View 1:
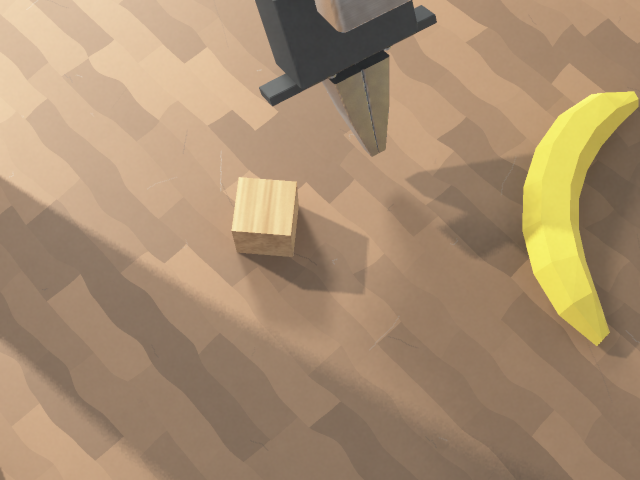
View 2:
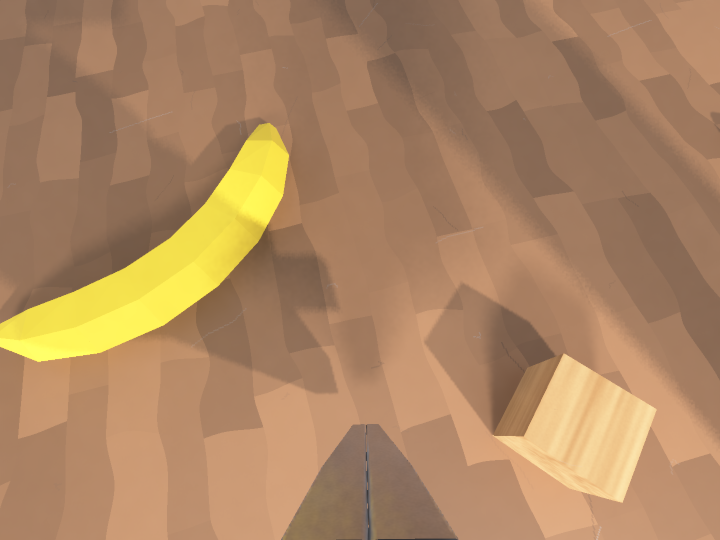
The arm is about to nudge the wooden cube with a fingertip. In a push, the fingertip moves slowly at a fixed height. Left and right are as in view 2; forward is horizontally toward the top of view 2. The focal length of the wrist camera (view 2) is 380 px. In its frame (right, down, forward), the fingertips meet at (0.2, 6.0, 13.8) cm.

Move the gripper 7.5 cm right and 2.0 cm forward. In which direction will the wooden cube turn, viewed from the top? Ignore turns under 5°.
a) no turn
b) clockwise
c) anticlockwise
b

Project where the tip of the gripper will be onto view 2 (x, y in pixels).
(561, 380)

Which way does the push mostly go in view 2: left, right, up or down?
right

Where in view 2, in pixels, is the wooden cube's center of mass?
(566, 423)

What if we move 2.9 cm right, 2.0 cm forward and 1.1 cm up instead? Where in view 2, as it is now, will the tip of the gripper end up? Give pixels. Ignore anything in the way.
(447, 374)

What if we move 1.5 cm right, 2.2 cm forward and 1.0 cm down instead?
(401, 376)

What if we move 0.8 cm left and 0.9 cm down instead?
(345, 436)
